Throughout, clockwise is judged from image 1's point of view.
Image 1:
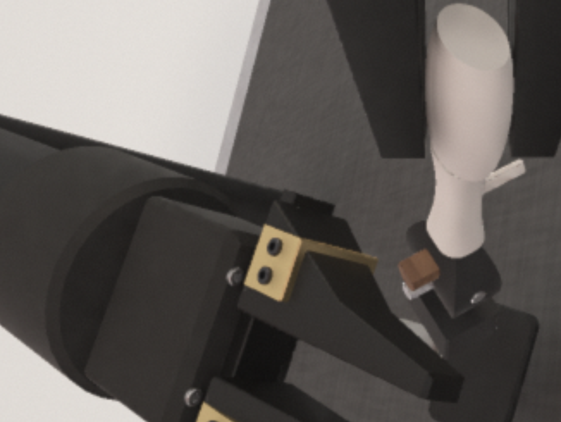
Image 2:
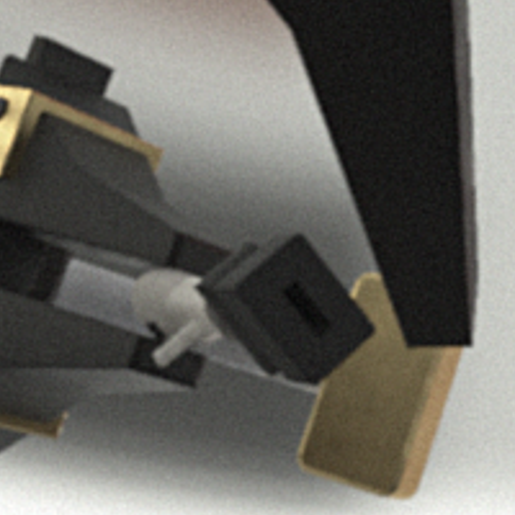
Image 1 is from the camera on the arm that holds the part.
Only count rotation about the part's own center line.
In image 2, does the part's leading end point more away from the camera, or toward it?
Toward
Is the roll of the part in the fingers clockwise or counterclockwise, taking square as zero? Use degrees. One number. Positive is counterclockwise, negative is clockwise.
+31.1
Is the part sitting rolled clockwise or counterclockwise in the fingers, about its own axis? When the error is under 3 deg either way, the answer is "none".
Counterclockwise
